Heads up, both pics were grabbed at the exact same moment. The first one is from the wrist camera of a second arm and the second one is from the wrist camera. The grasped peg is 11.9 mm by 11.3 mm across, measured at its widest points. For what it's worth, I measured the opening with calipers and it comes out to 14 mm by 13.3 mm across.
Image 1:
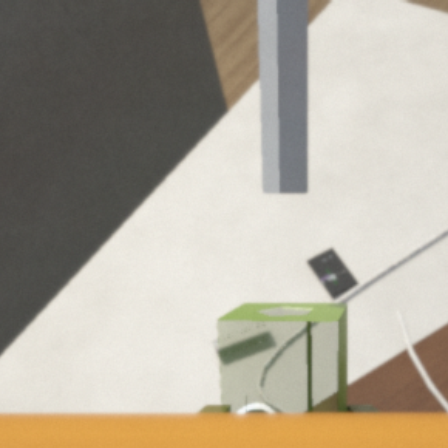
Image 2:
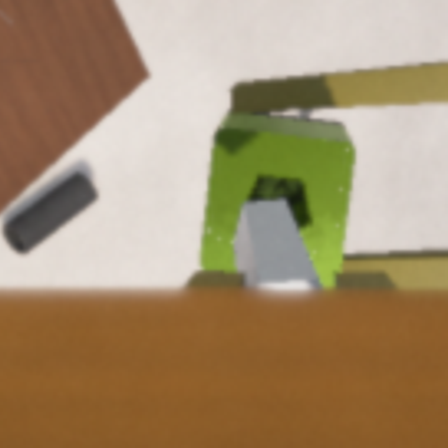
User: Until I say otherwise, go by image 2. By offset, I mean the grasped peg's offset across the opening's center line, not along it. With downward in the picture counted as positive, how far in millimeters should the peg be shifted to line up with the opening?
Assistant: +1 mm

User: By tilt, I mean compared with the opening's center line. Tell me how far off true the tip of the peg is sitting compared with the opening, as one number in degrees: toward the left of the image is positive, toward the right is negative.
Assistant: 4°

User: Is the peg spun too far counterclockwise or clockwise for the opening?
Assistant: Counterclockwise

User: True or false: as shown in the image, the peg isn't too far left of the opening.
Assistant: False

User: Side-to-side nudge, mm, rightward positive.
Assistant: 2 mm

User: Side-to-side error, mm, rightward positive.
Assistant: -2 mm
